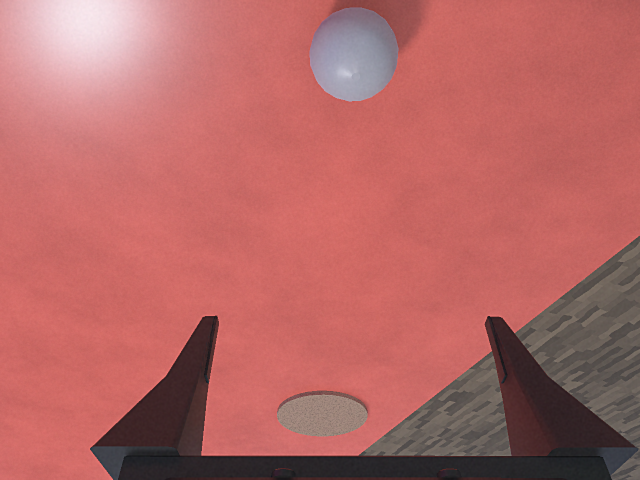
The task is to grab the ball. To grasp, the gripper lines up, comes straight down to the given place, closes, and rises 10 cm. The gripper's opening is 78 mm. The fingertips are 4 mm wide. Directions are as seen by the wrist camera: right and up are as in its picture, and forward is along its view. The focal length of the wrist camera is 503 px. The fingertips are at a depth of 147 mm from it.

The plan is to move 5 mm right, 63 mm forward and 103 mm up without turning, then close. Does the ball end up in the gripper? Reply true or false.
true

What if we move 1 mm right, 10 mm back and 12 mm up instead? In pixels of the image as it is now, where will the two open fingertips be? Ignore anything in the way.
[214, 282] and [501, 282]

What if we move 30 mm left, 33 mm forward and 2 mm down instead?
[153, 309] and [372, 309]

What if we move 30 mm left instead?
[115, 319] and [383, 319]

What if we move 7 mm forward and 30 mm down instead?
[223, 412] and [478, 412]
